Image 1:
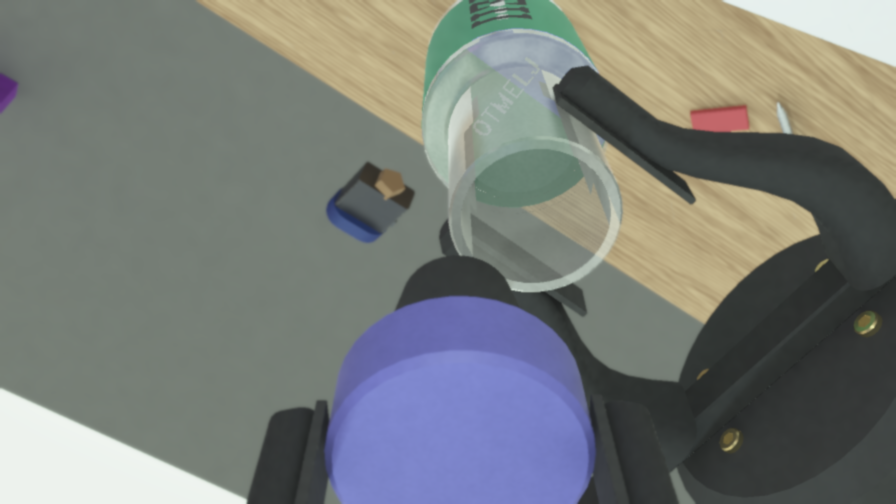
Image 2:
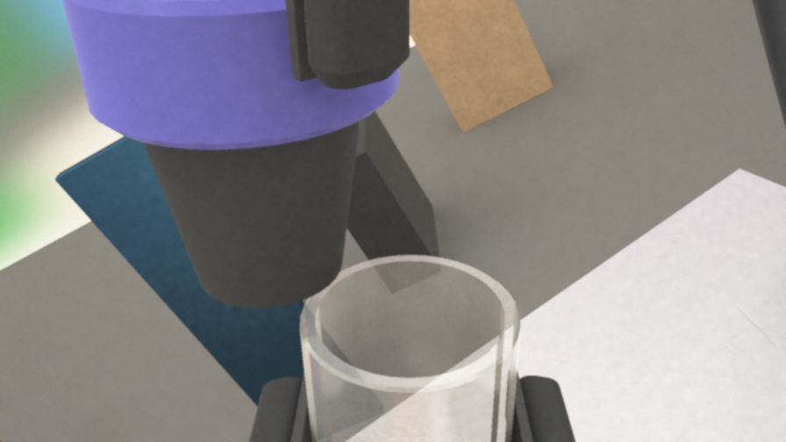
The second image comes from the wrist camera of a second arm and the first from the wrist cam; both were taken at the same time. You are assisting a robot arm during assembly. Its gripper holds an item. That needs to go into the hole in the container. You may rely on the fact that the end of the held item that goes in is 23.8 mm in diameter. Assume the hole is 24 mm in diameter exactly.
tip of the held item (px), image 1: (456, 303)
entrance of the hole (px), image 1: (535, 218)
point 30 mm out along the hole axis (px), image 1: (558, 324)
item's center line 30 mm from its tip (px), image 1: (459, 429)
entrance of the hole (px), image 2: (409, 312)
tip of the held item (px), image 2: (271, 265)
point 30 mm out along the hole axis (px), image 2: (407, 86)
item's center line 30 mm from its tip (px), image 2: (241, 29)
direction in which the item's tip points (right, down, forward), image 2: [0.02, 0.87, 0.50]
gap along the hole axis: 6 mm
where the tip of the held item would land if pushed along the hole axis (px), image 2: (275, 301)
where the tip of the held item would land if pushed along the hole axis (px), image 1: (456, 285)

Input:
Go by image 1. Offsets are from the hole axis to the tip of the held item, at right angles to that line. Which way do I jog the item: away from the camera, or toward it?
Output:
toward

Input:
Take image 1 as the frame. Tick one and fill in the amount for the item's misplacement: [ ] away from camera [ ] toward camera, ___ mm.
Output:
Away from camera, 11 mm
